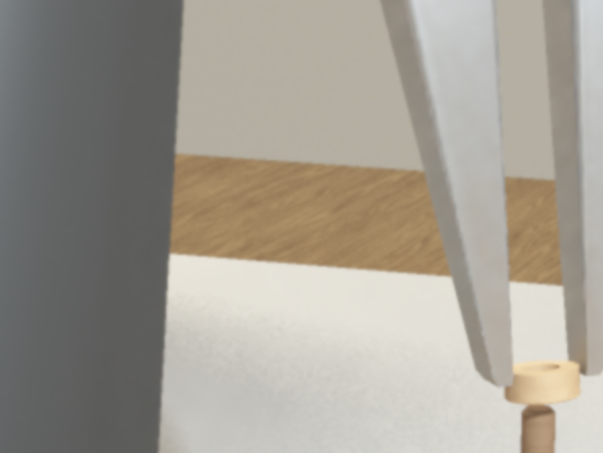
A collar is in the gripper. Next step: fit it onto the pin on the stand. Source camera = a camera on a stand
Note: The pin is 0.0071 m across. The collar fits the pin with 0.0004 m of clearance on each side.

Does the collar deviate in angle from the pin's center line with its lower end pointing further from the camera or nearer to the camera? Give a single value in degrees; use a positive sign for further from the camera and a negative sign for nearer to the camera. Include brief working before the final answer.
Lower end at (542, 396)
10 mm back along its center line: (539, 347)
If it were straight, that would be at (544, 348)
The difference has a component of 0.9 px further from the camera
At about 1.24 px/mm, that's 0.9 / 1.24 = 0.7 mm
Its top leans asin(0.7 / 10) = 4° that way, so its lower end points nearer to the camera
Answer: -4

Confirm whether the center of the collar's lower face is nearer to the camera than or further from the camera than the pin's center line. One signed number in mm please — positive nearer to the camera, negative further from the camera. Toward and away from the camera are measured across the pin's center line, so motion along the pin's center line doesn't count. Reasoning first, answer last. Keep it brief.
Lower end at (542, 396), pin at (538, 407)
Gap along the axis ≈ 3.6 mm
Pushed straight on, it lands at (542, 414)
Its miss has a component of 7.0 px nearer to the camera
Scale that way ≈ 1.37 px/mm
Offset = 7.0 / 1.37 = 5.1 mm
Answer: 5.1

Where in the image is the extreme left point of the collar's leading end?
(504, 399)

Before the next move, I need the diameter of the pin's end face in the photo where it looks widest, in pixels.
24

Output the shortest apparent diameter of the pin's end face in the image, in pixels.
7

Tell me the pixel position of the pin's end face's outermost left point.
(526, 406)

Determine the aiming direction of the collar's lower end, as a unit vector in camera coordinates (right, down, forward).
[0.06, 1.00, 0.02]

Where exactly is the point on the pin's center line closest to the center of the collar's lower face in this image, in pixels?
(539, 389)
